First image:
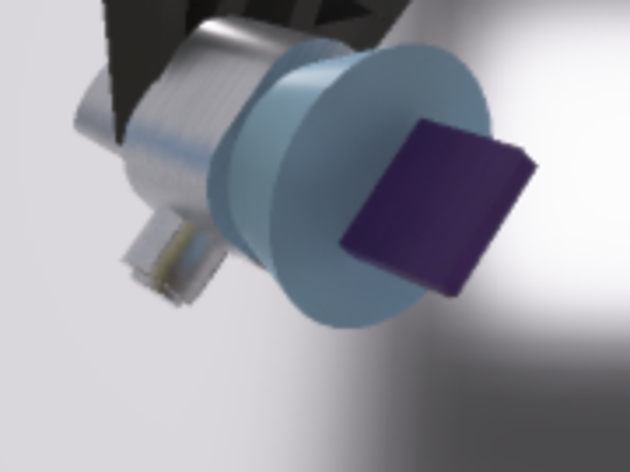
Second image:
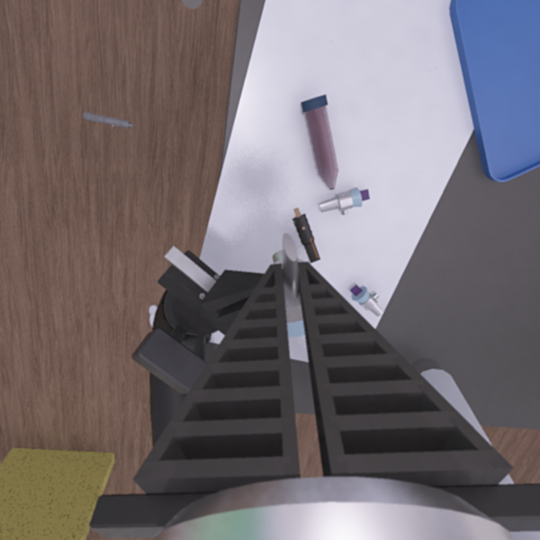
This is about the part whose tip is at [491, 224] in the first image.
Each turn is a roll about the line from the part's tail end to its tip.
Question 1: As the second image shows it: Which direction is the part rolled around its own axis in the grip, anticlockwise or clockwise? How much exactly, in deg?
Anticlockwise, 11 degrees

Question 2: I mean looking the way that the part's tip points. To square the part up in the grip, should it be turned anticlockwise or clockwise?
Clockwise
